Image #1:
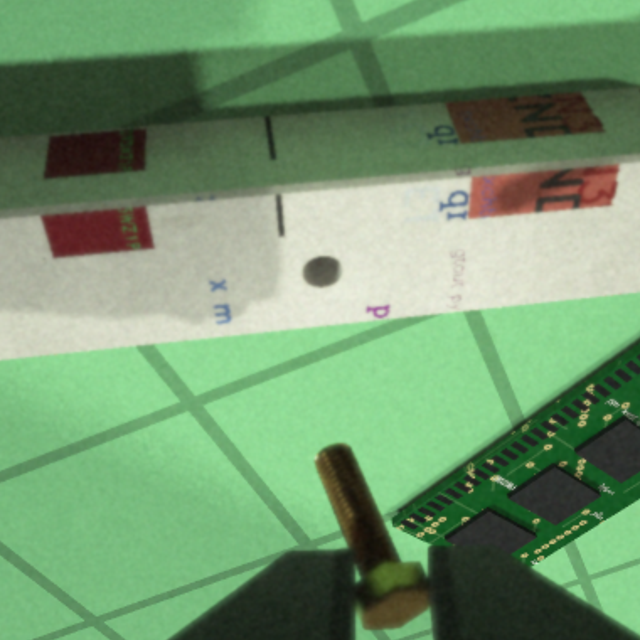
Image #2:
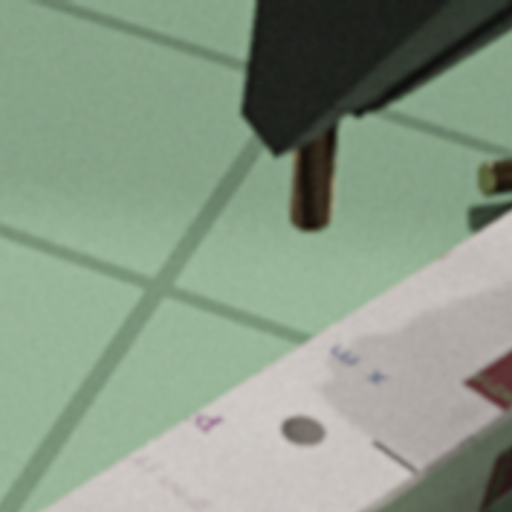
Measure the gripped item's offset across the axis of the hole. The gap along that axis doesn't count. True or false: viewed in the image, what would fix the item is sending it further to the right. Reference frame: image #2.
True
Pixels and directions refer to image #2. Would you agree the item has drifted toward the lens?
No
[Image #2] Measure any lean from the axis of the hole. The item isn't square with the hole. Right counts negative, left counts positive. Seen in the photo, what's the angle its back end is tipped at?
6°
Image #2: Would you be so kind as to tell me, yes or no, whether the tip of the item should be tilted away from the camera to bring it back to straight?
No
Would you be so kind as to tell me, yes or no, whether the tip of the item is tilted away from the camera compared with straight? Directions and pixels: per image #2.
Yes
